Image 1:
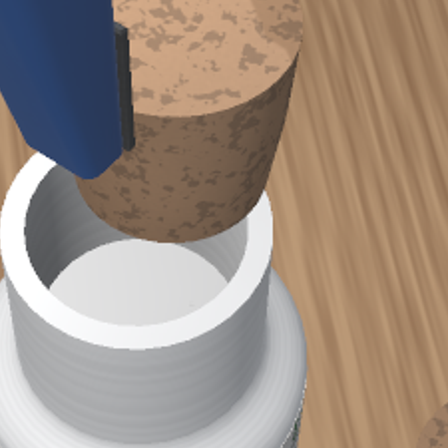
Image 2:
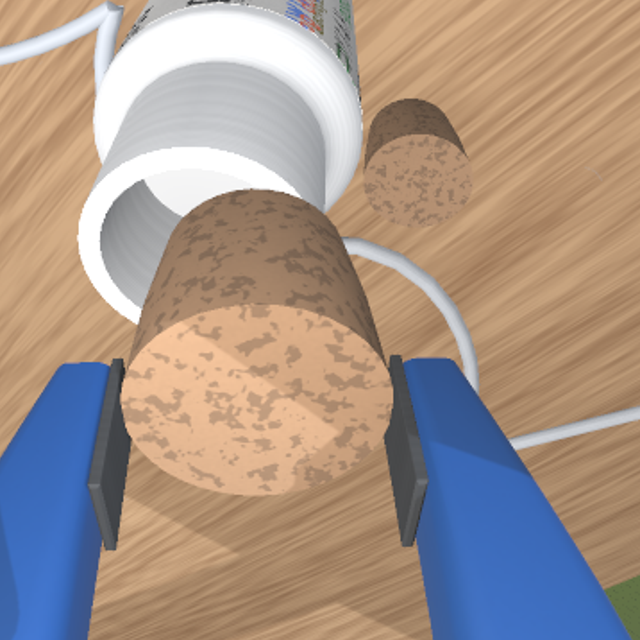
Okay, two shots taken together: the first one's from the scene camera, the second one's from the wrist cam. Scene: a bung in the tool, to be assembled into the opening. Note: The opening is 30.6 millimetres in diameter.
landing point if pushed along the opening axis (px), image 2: (257, 252)
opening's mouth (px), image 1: (136, 226)
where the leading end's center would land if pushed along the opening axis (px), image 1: (171, 180)
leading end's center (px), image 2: (255, 268)
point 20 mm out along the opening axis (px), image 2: (178, 348)
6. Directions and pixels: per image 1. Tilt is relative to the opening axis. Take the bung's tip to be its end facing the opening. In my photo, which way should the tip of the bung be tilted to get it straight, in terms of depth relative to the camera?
Away from the camera
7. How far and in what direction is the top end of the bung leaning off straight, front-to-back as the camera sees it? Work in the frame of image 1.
6° away from the camera
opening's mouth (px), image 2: (198, 255)
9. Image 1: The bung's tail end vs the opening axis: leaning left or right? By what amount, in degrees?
1 deg right
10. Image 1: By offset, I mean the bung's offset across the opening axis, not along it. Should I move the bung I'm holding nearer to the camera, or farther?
I should move it nearer.
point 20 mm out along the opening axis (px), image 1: (133, 144)
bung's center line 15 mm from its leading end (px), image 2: (256, 335)
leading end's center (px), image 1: (171, 165)
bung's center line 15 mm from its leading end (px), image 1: (172, 92)
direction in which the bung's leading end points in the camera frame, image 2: [0.00, -0.72, 0.69]
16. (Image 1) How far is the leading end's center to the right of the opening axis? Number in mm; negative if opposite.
5.0
